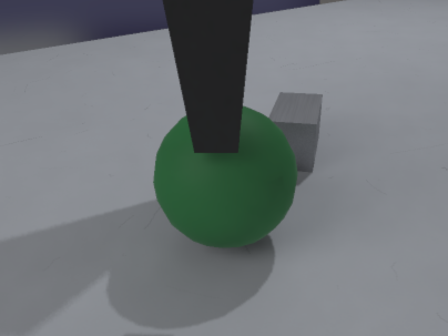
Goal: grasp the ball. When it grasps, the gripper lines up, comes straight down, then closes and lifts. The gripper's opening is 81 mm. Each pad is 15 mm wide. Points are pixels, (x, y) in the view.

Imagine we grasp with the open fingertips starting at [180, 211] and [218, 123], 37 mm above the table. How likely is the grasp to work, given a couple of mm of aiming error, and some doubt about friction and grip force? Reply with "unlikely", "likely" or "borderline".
borderline
